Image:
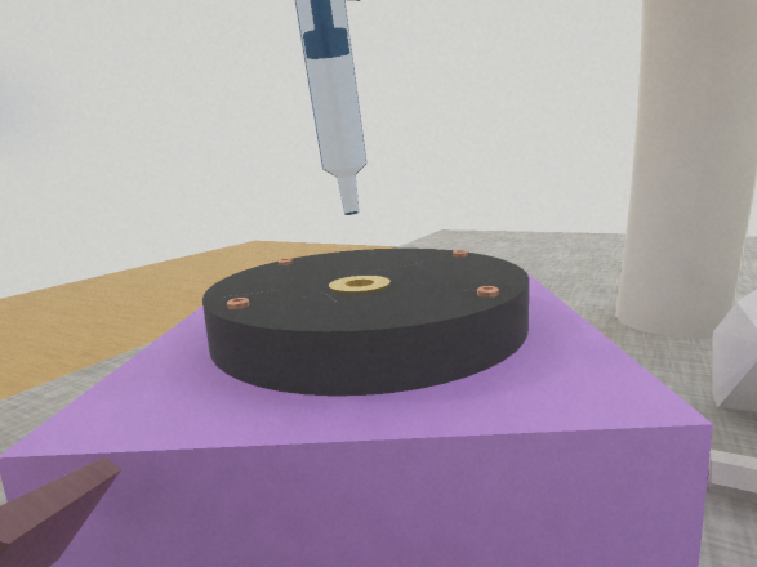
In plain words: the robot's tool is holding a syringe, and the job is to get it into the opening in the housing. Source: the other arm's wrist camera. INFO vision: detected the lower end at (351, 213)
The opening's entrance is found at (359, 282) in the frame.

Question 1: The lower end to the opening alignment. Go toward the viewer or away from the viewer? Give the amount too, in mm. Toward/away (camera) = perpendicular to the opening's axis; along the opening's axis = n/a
toward, 1.4 mm
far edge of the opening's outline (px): (359, 279)
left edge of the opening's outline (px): (344, 283)
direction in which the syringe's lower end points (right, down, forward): [0.11, 0.94, 0.31]
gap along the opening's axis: 22.2 mm
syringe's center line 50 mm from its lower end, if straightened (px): (340, 41)
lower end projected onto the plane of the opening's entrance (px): (356, 282)
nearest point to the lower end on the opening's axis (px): (354, 213)
